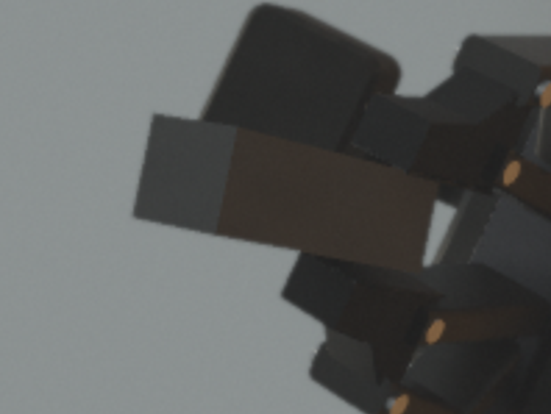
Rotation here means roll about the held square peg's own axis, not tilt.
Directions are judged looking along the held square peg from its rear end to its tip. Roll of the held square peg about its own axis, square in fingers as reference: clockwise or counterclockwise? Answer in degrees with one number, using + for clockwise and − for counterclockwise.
16.1
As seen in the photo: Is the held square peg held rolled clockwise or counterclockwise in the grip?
counterclockwise
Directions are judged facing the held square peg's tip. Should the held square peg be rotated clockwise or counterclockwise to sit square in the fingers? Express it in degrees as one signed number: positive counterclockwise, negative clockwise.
-16.1
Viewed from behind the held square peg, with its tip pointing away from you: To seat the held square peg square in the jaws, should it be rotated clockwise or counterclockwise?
counterclockwise
